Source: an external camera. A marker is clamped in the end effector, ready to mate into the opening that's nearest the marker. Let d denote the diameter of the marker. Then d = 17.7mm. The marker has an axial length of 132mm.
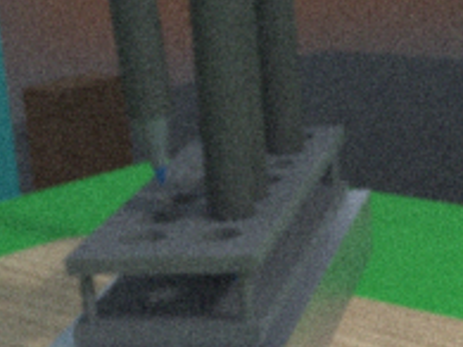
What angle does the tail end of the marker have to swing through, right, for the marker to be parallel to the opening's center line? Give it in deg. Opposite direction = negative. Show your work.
Lower end at (161, 184)
50 mm back along its center line: (140, 51)
If it were straight, that would be at (148, 51)
The difference has a component of 7.9 px left
At about 2.72 px/mm, that's 7.9 / 2.72 = 2.9 mm
Its tail end leans asin(2.9 / 50) = 3° that way, so its lower end points right
Answer: +3
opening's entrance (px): (161, 217)
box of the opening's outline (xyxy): [137, 211, 184, 223]
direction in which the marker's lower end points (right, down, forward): [0.17, 0.96, 0.23]
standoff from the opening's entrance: 13.7 mm
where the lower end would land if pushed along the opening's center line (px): (165, 219)
